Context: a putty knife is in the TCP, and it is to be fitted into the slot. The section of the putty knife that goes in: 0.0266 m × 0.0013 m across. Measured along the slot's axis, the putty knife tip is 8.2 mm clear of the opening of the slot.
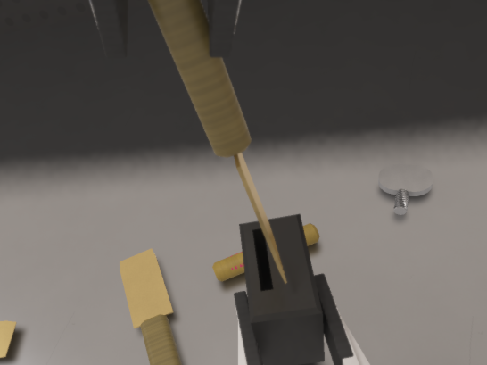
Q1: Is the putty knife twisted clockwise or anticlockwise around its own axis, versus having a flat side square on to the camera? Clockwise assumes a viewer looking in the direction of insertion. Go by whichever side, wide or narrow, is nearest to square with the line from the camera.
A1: clockwise

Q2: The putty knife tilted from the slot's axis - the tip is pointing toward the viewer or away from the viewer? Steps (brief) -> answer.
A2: Tip at (279, 259)
50 mm back along its center line: (237, 155)
If it were straight, that would be at (264, 167)
The difference has a component of 19.9 px away from the viewer
At about 2.28 px/mm, that's 19.9 / 2.28 = 8.7 mm
Its back end leans asin(8.7 / 50) = 10° that way, so its tip points toward the viewer
Answer: toward

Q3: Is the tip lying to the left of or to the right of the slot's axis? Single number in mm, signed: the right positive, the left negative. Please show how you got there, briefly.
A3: Tip at (279, 259), slot at (262, 258)
Gap along the axis ≈ 8.2 mm
Pushed straight in, it lands at (281, 271)
Its miss has a component of 16.2 px to the right
Scale that way ≈ 2.53 px/mm
Offset = 16.2 / 2.53 = 6.4 mm
Answer: 6.4

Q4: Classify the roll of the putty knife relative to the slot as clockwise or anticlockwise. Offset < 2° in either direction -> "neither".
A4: anticlockwise

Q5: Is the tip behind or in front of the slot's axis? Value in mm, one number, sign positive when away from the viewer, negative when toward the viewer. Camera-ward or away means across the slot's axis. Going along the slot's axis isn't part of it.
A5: -7.6

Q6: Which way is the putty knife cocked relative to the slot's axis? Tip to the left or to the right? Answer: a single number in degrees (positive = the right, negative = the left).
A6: 8

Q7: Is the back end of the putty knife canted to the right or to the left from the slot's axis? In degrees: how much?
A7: 8° left

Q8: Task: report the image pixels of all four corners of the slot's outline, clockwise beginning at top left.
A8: (252, 229), (263, 228), (273, 289), (260, 291)

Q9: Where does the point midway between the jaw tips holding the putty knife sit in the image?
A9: (168, 18)

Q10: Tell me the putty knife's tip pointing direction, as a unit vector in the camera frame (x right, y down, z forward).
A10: [0.37, 0.70, 0.61]

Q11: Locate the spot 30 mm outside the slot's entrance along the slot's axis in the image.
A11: (252, 211)

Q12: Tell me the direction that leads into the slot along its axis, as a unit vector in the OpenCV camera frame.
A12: [0.22, 0.61, 0.76]

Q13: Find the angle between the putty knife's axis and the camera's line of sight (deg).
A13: 44
